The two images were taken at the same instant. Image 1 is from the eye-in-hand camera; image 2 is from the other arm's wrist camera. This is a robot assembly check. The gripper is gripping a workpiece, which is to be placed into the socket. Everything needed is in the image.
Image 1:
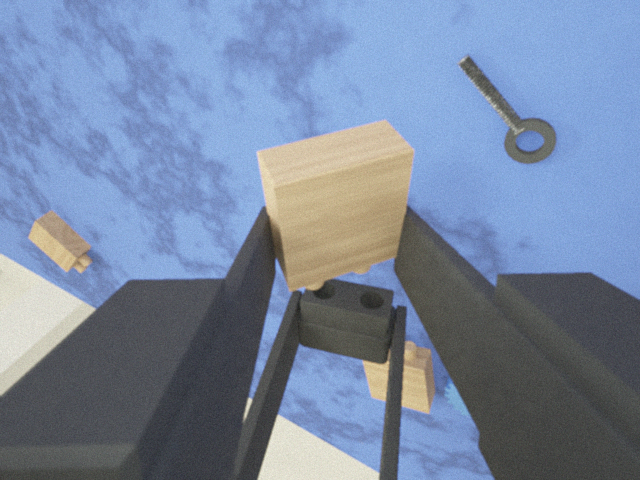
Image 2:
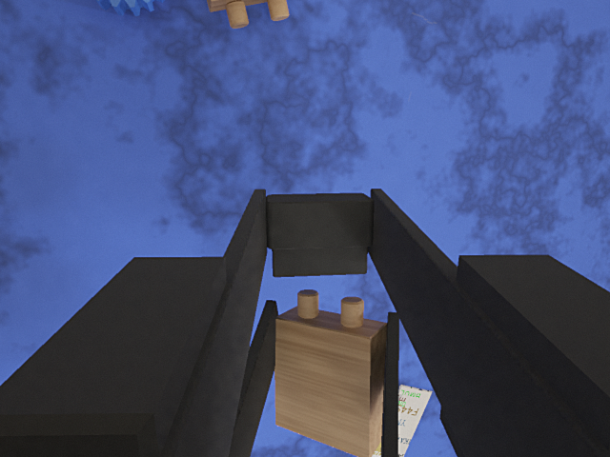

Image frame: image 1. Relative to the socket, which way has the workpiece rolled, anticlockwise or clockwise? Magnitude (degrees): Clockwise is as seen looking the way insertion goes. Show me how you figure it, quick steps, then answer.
Across its tip, its midline runs from [302, 284] to [369, 263]
Matched to the socket, that would run from [301, 267] to [372, 280]
So it's rolled about 36° anticlockwise
Final answer: 36° anticlockwise
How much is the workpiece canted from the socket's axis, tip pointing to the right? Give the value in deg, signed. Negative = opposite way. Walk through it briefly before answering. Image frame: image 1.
Tip at [336, 273]
30 mm back along its center line: [335, 205]
If it were straight, that would be at [337, 198]
The difference has a component of 1.5 px to the left
At about 3.61 px/mm, that's 1.5 / 3.61 = 0.4 mm
Its back end leans asin(0.4 / 30) = 1° that way, so its tip points to the right
Final answer: 1
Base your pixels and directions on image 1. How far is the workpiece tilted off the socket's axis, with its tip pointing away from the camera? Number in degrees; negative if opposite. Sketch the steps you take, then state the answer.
If it were straight, the workpiece would be seen about 44° from end-on
It's seen about 38° from end-on
Its back end leans 44 - 38 = 6° nearer to the camera, so its tip points further from the camera
Final answer: 6
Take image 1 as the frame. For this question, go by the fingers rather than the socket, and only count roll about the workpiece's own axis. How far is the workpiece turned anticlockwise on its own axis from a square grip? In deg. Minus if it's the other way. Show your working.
Across its tip, its midline runs from [302, 284] to [369, 263]
Square in the fingers, that would run from [300, 275] to [373, 272]
So it's rolled about 19° anticlockwise
Final answer: 19
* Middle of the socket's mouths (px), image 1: [347, 295]
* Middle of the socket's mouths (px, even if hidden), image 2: [318, 269]
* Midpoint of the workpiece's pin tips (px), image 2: [329, 295]
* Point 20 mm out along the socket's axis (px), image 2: [318, 325]
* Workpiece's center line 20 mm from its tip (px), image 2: [329, 352]
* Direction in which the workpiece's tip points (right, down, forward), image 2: [-0.01, -0.99, -0.11]
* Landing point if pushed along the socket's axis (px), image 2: [329, 268]
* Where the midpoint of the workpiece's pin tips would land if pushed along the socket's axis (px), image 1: [336, 293]
